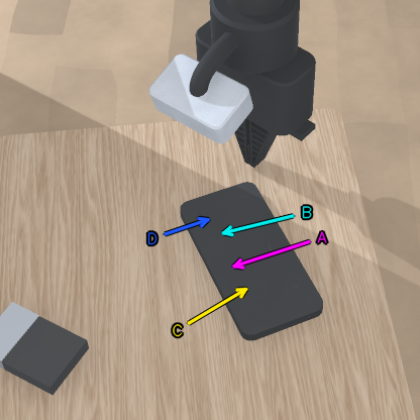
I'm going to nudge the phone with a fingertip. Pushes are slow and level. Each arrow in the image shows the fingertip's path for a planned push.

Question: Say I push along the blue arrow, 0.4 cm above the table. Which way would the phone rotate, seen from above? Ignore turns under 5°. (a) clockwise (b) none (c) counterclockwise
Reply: a
